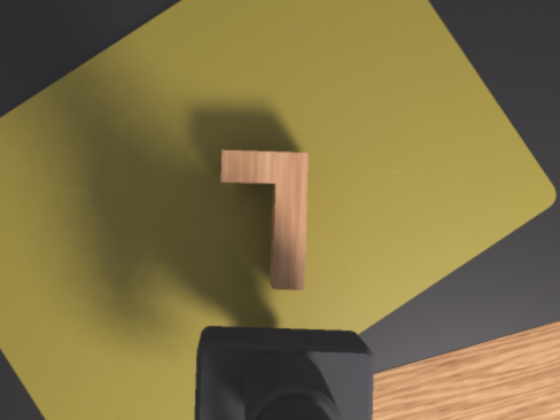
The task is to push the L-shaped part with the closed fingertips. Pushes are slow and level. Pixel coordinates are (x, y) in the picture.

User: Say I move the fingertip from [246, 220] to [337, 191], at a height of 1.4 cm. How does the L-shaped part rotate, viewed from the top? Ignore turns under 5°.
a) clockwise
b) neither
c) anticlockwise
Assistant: c
